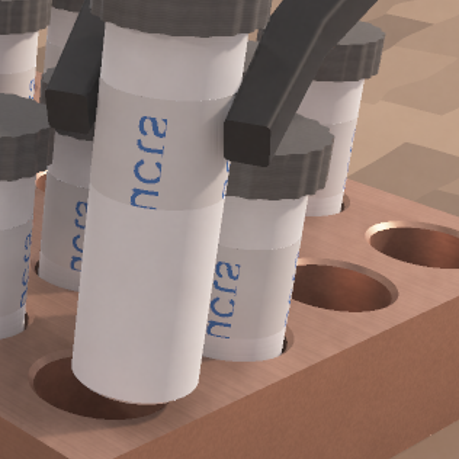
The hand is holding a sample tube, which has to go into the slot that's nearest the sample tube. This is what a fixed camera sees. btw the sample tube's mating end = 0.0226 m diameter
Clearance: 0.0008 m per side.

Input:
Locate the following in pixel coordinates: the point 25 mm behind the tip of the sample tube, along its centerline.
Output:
[149, 250]

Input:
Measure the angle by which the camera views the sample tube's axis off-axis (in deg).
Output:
61

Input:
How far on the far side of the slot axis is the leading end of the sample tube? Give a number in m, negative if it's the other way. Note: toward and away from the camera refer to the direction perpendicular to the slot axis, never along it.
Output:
-0.0015

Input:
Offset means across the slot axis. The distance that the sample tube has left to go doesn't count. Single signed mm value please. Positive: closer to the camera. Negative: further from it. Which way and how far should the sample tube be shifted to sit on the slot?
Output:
-1.5

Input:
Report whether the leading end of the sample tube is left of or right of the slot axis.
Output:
Right

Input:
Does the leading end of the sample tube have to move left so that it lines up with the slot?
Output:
Yes

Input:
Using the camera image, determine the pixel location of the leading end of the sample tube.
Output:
[134, 375]

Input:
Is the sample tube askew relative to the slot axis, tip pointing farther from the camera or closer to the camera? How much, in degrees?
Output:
0°

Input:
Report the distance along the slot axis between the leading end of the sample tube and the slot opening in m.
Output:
0.0030 m

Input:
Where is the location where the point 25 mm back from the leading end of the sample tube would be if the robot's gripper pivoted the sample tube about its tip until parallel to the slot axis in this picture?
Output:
[149, 250]

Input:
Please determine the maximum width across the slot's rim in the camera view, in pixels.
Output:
134

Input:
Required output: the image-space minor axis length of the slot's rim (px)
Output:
64

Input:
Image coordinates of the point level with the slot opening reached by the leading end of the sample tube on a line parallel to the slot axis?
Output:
[132, 390]

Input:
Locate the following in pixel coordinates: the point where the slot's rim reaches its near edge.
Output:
[95, 415]

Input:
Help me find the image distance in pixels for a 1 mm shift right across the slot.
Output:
5.5

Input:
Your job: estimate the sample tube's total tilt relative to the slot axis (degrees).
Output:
0
